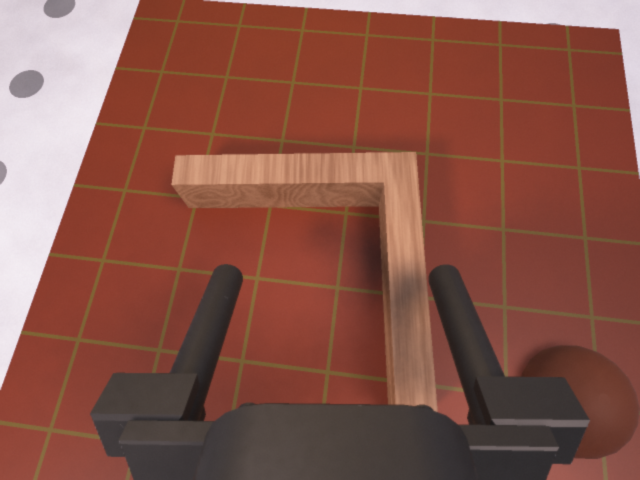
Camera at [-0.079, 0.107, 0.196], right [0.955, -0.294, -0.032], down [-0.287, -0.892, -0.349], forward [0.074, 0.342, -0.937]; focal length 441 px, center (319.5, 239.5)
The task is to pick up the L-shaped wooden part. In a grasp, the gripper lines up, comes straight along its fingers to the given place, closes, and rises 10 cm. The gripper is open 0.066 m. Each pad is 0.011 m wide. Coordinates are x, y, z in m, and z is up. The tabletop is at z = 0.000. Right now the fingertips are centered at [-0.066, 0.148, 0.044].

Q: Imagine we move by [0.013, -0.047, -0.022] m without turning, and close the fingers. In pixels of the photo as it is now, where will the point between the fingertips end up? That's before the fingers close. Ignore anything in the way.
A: [407, 399]

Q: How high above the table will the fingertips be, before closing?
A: 0.022 m

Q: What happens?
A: It's held firmly, and lifts cleanly.
